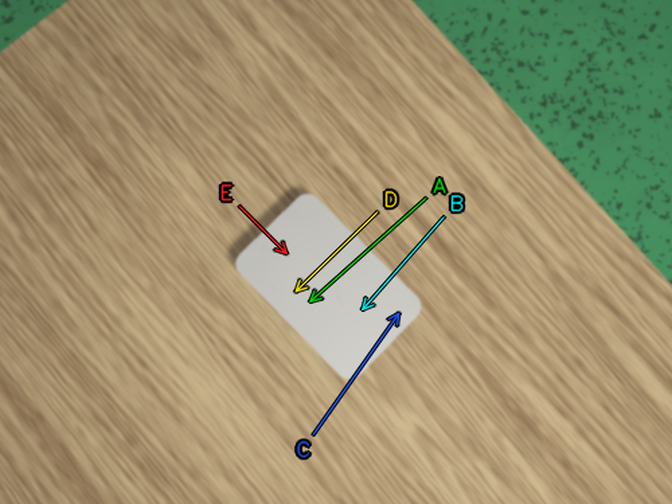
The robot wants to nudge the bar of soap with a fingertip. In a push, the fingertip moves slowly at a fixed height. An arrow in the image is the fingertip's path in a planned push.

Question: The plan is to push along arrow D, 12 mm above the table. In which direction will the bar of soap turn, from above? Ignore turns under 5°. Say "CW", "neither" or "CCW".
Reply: CCW
